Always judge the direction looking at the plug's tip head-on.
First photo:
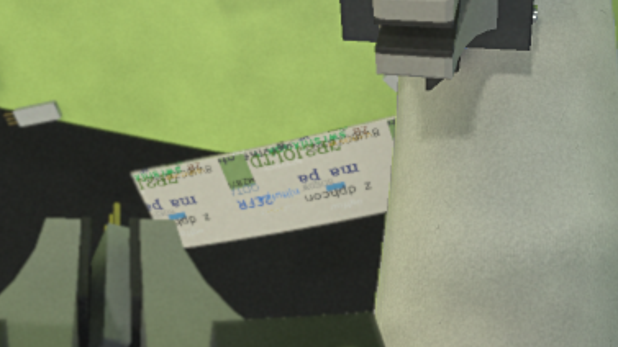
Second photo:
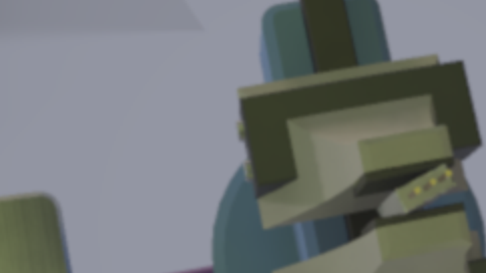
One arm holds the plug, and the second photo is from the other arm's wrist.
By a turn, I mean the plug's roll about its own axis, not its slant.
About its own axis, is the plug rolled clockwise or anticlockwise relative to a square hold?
Anticlockwise
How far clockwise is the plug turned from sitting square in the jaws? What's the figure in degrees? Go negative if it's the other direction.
-18
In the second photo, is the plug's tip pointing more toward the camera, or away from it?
Toward
